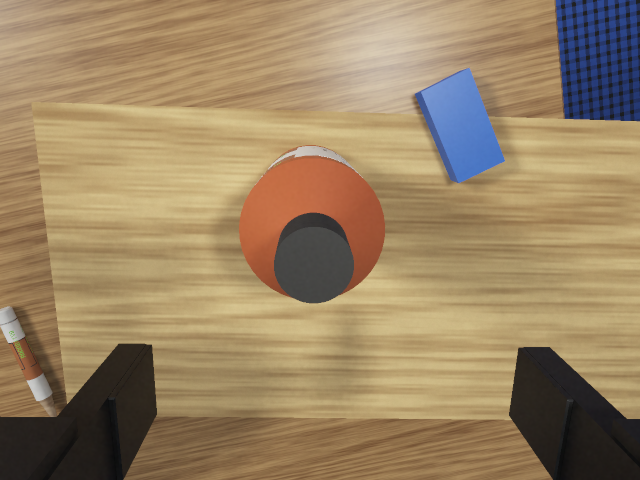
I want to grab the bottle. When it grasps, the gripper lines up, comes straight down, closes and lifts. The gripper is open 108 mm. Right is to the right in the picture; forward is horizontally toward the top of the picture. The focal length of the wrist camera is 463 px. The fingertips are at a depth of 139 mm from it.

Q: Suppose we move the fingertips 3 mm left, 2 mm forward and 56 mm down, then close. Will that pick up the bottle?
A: No.

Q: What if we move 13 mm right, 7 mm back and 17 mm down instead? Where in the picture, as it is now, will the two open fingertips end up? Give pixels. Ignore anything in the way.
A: [210, 370] and [525, 372]

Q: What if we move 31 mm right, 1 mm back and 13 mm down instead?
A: [263, 361] and [587, 363]

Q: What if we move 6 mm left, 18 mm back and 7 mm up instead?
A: [130, 449] and [496, 450]
